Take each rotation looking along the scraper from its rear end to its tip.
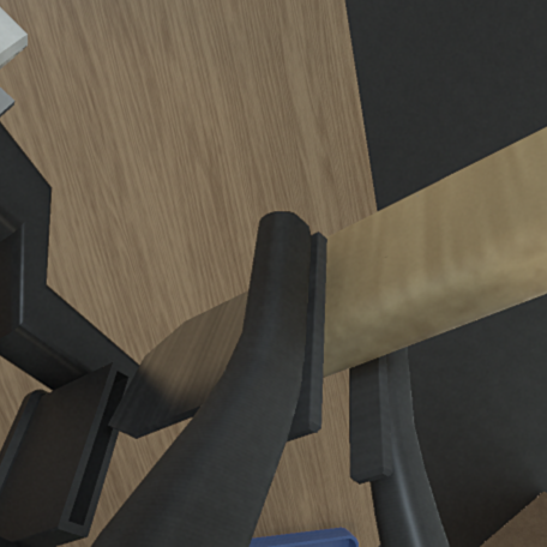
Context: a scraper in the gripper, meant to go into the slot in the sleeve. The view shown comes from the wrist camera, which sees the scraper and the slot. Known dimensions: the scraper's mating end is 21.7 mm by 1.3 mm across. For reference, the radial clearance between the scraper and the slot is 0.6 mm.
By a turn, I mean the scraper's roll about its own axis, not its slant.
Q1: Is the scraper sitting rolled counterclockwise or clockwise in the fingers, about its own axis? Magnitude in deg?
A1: clockwise, 12°
